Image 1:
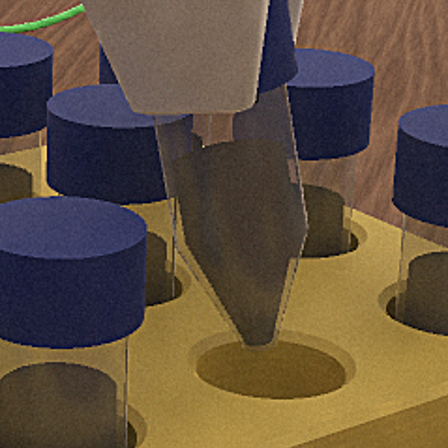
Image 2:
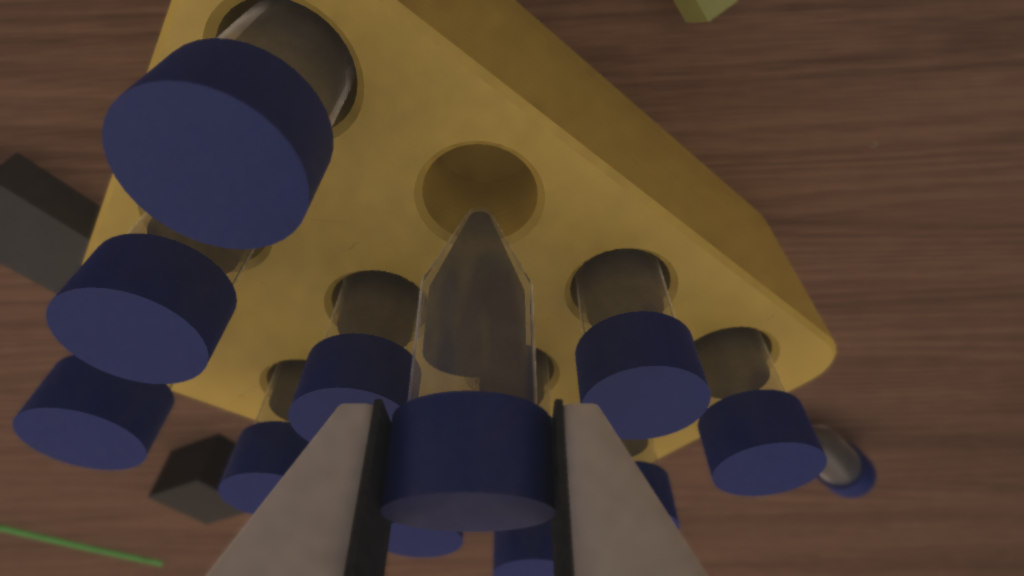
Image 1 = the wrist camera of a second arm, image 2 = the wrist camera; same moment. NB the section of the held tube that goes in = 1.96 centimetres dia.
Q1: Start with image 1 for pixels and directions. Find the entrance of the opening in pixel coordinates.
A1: (271, 362)
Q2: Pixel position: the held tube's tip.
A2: (259, 345)
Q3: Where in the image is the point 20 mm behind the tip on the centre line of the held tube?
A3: (239, 221)
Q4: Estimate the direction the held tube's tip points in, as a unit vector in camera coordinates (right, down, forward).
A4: [0.20, 0.93, 0.31]
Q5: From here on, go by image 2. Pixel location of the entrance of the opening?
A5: (479, 200)
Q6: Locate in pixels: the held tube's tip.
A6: (479, 215)
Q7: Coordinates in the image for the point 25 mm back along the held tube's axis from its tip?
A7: (475, 327)
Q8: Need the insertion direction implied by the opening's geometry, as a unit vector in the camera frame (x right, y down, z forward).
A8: [0.00, -0.69, 0.73]
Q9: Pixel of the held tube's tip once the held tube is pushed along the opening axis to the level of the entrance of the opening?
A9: (480, 207)
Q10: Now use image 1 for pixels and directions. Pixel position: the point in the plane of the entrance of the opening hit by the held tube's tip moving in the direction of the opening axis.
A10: (258, 360)
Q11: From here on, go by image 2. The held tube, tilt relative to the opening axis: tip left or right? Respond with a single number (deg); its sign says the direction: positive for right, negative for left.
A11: -1
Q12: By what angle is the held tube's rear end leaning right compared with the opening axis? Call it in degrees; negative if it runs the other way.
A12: +1
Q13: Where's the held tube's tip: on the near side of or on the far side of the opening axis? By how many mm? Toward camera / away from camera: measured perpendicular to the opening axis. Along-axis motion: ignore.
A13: 2 mm to the far side
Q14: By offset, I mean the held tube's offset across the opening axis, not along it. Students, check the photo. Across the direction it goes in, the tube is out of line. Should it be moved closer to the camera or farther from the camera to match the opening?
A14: Closer
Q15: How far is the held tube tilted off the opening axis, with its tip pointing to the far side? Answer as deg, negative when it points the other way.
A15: -12
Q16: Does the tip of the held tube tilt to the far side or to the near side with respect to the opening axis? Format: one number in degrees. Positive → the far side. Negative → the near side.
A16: -12
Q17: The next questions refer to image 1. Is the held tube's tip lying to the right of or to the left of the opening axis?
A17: Left
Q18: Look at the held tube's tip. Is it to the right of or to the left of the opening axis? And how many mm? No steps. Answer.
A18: 2 mm left
